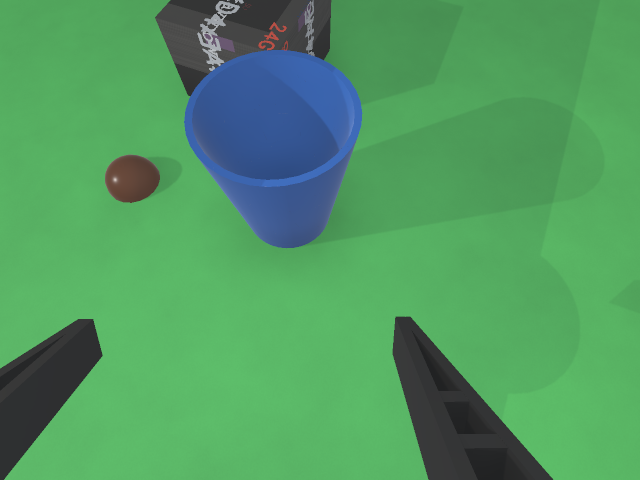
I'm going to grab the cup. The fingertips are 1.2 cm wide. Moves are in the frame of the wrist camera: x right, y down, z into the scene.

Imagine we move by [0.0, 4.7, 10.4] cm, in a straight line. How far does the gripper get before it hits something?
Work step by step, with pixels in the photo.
Path of the gripper's tip: [246, 336] to [283, 371]
Height above the table: 12.5 cm to 1.1 cm
Nothing is in the way.
Answer: All the way

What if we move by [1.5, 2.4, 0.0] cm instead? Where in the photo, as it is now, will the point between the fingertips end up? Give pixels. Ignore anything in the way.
[301, 428]

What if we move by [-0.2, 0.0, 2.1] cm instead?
[252, 318]

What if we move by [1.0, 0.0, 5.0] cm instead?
[296, 303]
